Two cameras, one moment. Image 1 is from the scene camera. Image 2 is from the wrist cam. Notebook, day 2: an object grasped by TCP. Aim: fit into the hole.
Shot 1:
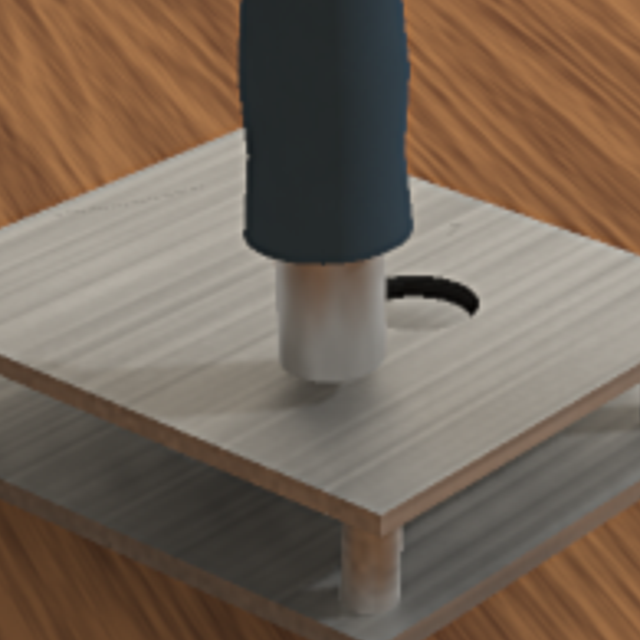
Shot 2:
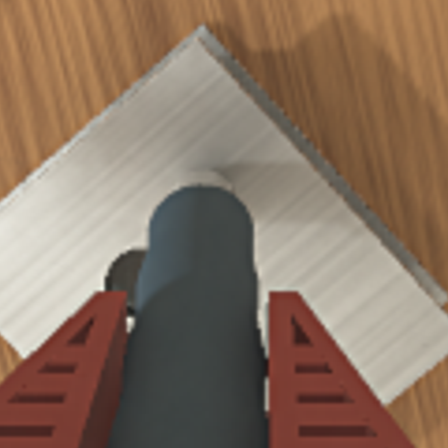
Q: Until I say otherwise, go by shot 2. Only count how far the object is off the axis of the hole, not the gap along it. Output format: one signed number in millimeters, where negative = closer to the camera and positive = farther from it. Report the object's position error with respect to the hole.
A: -16
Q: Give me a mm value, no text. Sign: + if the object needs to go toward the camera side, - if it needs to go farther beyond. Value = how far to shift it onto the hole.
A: -16
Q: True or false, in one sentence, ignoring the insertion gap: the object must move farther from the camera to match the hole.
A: True, it must move farther from the camera.
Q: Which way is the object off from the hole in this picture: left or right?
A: right
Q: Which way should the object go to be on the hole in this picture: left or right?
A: left
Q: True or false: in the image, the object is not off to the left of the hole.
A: True
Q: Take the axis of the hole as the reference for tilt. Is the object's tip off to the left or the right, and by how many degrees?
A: The left, 3°
